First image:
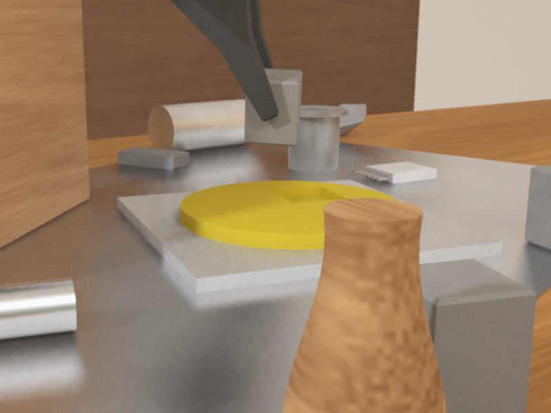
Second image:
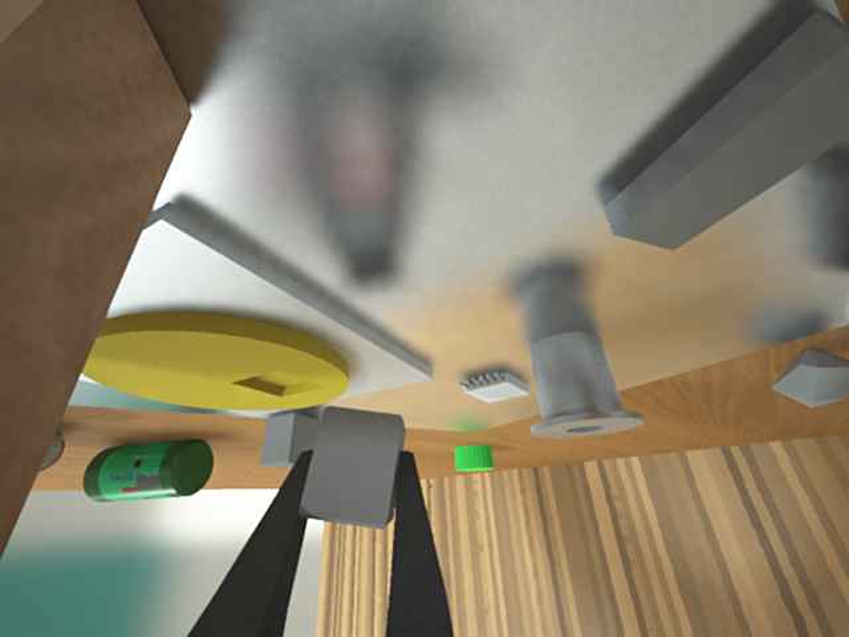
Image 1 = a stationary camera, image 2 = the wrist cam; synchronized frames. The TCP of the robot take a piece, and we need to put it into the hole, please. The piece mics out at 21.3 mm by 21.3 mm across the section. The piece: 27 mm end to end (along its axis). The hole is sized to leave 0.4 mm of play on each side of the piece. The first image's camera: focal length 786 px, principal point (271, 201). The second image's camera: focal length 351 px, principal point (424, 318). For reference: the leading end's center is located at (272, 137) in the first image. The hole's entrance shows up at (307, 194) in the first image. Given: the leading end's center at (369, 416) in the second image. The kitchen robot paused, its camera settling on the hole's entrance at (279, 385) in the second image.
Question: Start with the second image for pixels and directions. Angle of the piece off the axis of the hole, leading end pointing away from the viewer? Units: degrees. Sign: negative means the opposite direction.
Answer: -5
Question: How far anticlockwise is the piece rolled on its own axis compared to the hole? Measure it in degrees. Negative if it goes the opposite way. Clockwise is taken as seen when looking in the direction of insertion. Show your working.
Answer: Across its leading end, its midline runs from (337, 412) to (401, 420)
Matched to the hole, that would run from (343, 415) to (397, 417)
So it's rolled about 28° clockwise
Answer: -28
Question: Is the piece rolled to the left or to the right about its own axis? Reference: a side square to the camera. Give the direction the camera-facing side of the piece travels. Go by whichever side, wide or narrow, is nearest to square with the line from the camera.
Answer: left
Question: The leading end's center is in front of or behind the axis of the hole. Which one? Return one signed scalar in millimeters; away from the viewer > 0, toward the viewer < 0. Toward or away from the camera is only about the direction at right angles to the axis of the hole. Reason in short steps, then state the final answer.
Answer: The second image: leading end at (369, 416), hole at (279, 385)
The first image: leading end at (272, 137), hole at (307, 194)
Let g be the gap along the axis, d the offset away from the second image's camera, and s the offset to the right in the second image
s ≈ 28.9 mm
In the second image it looks 7.3 mm out along the axis: 0.96 g + 0.29 d - 0.03 s = 7.3
In the first image it looks -15.5 mm across the axis (right is positive): 0.95 d + 0.31 s = -15.5
Solving: g = 16.3 mm, d = -25.7 mm
Answer: -25.7
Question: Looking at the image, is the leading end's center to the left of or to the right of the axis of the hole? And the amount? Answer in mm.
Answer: right, 28.9 mm
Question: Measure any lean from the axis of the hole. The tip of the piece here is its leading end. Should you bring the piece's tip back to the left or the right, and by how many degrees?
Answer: The left, 9°
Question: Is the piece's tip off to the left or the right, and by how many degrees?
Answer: The right, 9°
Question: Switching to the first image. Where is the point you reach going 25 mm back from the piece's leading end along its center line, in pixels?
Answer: (274, 79)
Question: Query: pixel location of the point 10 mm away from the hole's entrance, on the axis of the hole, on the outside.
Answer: (308, 168)
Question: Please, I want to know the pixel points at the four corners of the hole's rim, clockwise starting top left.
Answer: (270, 190), (321, 186), (347, 198), (293, 203)
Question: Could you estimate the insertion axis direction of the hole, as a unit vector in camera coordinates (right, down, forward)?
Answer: [-0.01, 0.97, 0.23]
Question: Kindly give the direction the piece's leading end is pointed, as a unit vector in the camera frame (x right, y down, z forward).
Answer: [-0.03, 0.92, 0.40]
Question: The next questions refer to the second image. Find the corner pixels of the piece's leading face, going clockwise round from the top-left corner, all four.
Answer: (329, 405), (400, 414), (403, 426), (343, 418)
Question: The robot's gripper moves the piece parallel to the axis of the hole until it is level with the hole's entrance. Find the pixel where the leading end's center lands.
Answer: (370, 364)
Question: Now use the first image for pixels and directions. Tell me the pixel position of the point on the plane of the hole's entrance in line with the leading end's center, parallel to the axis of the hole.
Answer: (272, 175)
